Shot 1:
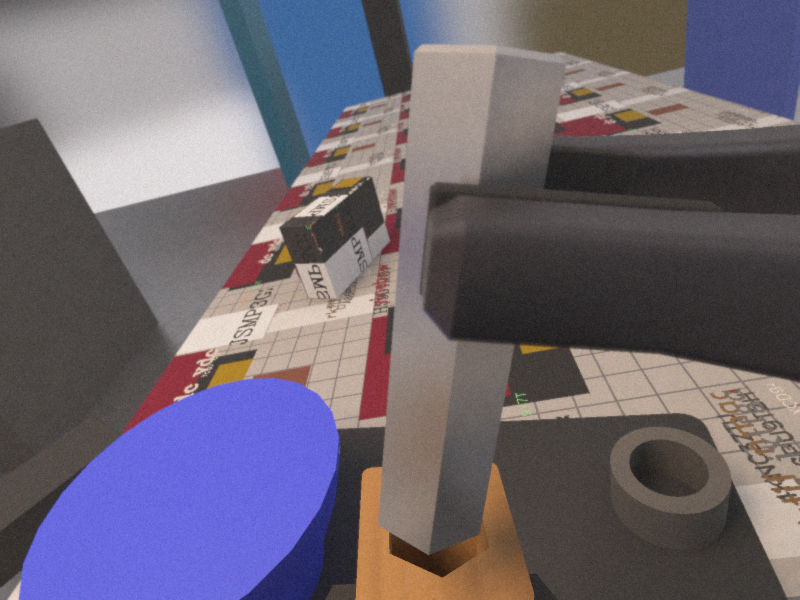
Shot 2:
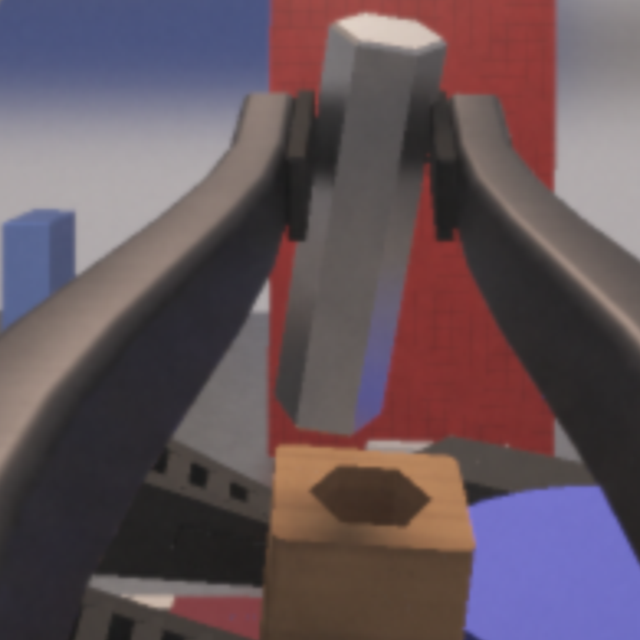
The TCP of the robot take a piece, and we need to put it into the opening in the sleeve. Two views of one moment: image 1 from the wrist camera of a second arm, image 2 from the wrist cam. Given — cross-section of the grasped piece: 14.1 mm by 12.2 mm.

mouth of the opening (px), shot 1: (436, 526)
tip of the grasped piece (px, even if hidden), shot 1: (427, 510)
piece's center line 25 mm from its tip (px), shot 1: (450, 334)
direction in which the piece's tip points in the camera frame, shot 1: [-0.07, 0.92, 0.38]
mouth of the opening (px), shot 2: (370, 494)
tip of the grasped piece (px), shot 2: (326, 407)
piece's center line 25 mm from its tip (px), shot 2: (355, 236)
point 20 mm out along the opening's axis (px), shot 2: (386, 353)
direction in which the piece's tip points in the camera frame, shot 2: [-0.15, 0.94, 0.31]
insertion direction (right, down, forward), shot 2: [-0.10, 0.98, 0.20]
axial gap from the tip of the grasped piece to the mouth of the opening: 11 mm
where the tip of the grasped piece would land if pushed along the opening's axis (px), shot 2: (318, 484)
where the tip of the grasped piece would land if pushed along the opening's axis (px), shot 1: (429, 568)

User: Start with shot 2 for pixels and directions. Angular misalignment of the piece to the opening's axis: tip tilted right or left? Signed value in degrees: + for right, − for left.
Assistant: -3

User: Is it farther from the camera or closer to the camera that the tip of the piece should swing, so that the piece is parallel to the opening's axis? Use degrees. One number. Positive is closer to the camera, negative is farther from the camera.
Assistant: +6

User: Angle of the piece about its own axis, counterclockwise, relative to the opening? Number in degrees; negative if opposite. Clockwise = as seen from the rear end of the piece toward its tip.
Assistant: -5

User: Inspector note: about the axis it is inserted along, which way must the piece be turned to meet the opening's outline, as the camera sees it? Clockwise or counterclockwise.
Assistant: counterclockwise

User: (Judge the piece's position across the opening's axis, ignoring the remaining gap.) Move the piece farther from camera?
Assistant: No

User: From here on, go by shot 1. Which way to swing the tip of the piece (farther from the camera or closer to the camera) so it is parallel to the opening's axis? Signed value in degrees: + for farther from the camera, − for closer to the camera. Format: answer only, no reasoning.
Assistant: +3
